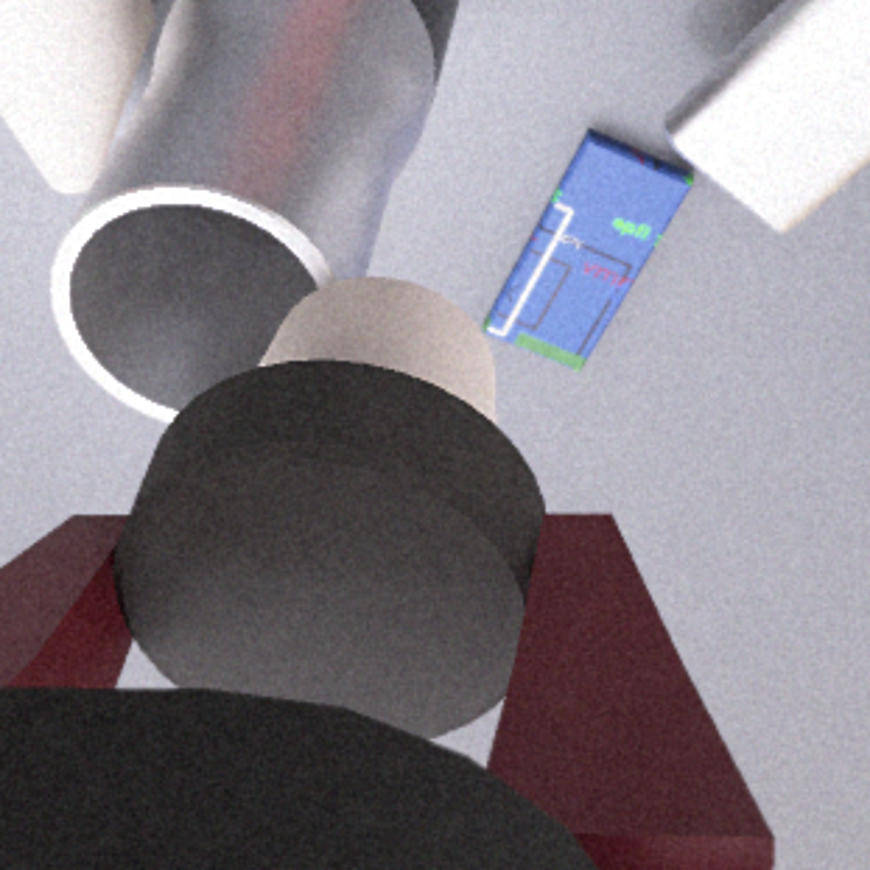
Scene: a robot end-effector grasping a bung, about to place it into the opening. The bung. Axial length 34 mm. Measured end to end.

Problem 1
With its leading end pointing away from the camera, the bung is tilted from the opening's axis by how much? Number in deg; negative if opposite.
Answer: 0

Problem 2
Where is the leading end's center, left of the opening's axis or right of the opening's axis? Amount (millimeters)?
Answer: 19 mm right

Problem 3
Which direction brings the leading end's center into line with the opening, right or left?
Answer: Left
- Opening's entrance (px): (198, 315)
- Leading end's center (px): (384, 369)
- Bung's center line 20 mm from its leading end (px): (351, 502)
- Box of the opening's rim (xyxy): [68, 203, 327, 417]
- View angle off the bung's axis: 38°
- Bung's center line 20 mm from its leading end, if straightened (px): (351, 502)
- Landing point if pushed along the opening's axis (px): (386, 360)
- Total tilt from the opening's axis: 0°
